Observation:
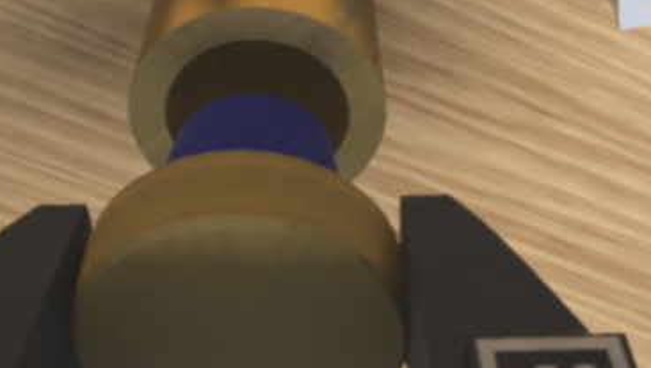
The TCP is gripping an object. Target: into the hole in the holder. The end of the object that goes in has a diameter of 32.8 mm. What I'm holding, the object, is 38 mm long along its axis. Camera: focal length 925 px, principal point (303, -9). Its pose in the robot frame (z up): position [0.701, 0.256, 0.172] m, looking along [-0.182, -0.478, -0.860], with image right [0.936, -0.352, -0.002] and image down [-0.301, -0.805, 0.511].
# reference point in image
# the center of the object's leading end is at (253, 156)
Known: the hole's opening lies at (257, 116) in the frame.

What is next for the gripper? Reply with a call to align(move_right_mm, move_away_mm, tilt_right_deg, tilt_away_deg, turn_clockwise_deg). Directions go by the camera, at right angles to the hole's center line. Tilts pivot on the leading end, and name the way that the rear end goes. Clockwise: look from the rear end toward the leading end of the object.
align(0.1, 0.0, 0, 0, 0)

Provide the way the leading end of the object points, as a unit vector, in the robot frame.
[0.00, 0.00, -1.00]

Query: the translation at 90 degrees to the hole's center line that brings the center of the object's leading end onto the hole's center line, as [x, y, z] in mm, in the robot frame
[0.1, 0.0, 0.0]

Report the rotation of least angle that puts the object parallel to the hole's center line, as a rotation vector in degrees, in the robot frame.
[0, 0, 0]
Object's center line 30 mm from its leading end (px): (243, 297)
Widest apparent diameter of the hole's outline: 185 px
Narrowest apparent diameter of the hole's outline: 145 px
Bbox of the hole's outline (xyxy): [165, 39, 349, 186]
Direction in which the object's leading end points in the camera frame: [0.00, -0.51, 0.86]
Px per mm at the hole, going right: 5.6
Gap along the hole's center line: 10.8 mm
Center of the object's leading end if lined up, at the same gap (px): (254, 156)
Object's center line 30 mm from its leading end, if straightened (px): (243, 297)
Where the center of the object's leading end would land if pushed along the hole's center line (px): (256, 116)
